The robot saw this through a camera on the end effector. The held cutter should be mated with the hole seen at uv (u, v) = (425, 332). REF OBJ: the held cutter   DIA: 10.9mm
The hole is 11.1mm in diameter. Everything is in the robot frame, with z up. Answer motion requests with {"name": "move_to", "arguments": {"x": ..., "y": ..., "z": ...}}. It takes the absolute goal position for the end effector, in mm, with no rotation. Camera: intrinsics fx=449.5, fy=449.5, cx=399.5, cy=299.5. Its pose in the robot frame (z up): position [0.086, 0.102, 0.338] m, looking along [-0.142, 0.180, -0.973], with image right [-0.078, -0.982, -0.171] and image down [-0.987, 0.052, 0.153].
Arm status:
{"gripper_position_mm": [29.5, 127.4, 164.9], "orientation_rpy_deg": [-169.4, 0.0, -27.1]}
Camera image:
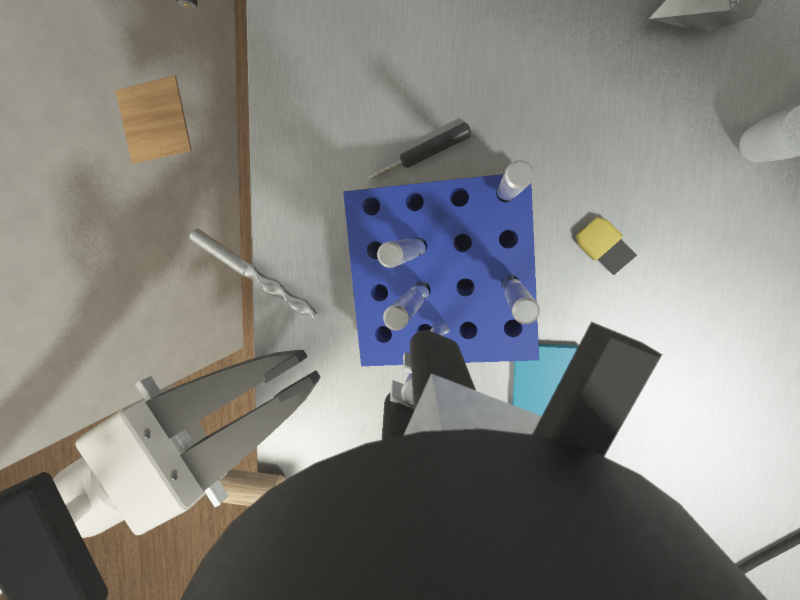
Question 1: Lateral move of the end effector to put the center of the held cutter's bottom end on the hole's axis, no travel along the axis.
{"name": "move_to", "arguments": {"x": 25.3, "y": 138.4, "z": 164.9}}
